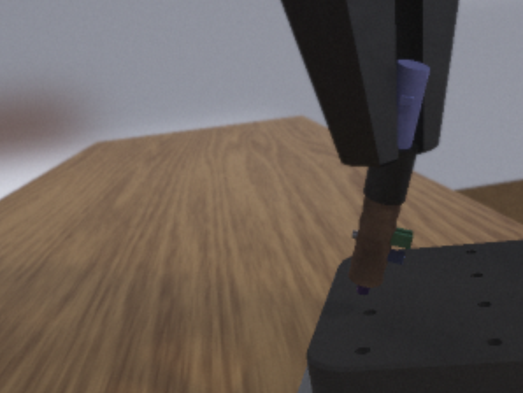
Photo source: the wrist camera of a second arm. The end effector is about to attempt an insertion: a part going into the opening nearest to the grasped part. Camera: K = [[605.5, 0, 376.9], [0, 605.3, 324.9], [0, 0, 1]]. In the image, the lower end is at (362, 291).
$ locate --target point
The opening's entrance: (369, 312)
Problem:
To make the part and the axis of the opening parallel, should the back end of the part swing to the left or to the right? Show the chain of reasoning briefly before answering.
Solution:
Lower end at (362, 291)
50 mm back along its center line: (402, 116)
If it were straight, that would be at (339, 103)
The difference has a component of 59.0 px to the right
At about 4.17 px/mm, that's 59.0 / 4.17 = 14.1 mm
Its back end leans asin(14.1 / 50) = 16° that way, so its lower end points to the left
=> left

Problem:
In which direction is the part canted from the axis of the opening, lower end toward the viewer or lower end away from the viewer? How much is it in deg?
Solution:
14° away
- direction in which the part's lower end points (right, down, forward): [-0.20, 0.78, 0.59]
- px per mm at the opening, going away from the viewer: 1.3
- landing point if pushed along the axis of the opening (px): (365, 314)
